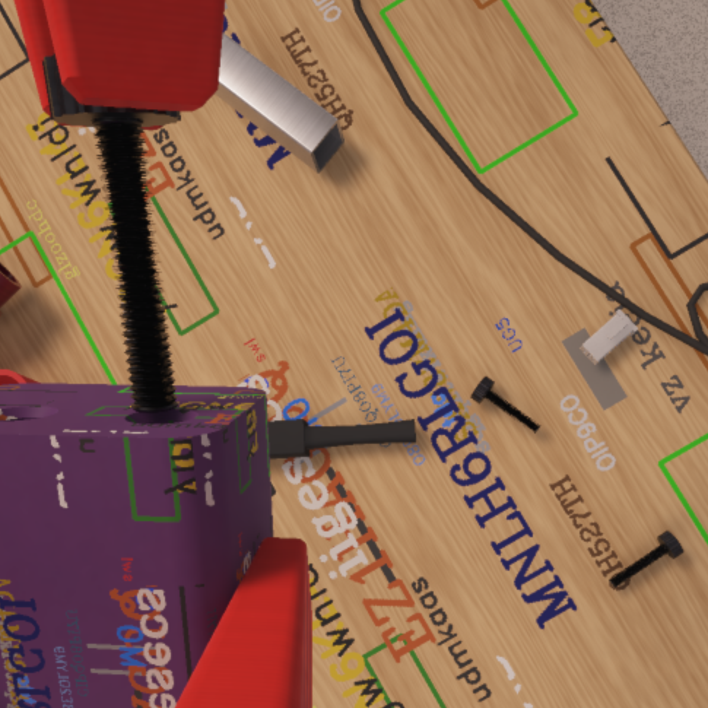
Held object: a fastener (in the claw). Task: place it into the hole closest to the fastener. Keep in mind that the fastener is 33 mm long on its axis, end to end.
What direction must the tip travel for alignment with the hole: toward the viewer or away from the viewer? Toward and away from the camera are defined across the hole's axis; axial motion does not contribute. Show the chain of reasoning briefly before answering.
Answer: Tip at [155, 408], hole at [161, 416]
Gap along the axis ≈ 0.2 mm
Pushed straight in, it lands at [155, 410]
Its miss has a component of 6.6 px away from the viewer
Scale that way ≈ 1.9 px/mm
Offset = 6.6 / 1.9 = 3.5 mm
=> Toward
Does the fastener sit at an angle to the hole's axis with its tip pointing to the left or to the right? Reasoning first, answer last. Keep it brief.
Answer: Tip at [155, 408]
20 mm back along its center line: [129, 211]
If it were straight, that would be at [136, 211]
The difference has a component of 6.8 px to the left
At about 10.38 px/mm, that's 6.8 / 10.38 = 0.7 mm
Its tail end leans asin(0.7 / 20) = 2° that way, so its tip points to the right
=> Right
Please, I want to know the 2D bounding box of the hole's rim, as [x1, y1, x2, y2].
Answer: [135, 411, 188, 422]
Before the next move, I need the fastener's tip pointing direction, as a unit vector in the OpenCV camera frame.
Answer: [0.03, 0.94, 0.35]
